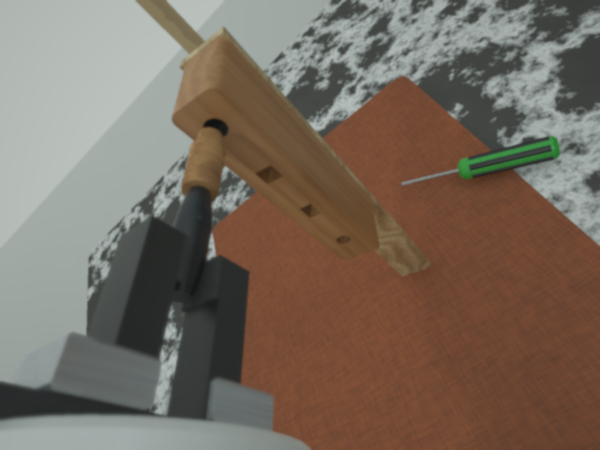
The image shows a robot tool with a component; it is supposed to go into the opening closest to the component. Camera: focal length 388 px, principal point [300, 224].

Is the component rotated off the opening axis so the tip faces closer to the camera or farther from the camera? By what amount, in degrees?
Farther, 1.3°
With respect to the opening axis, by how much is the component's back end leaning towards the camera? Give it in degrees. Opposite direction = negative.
1.3
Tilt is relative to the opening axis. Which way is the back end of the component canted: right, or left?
It's canted left.
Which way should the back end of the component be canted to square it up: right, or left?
It should be canted right.
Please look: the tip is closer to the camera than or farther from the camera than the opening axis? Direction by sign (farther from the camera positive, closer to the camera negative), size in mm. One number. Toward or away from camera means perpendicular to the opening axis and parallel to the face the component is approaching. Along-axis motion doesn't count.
2
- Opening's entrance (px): [215, 128]
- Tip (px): [210, 137]
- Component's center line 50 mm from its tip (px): [191, 233]
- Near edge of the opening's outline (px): [217, 118]
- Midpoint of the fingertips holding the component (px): [189, 254]
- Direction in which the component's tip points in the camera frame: [-0.01, -0.79, 0.62]
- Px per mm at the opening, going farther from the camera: 1.9
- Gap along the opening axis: 3 mm
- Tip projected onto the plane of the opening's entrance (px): [211, 131]
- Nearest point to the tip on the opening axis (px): [215, 133]
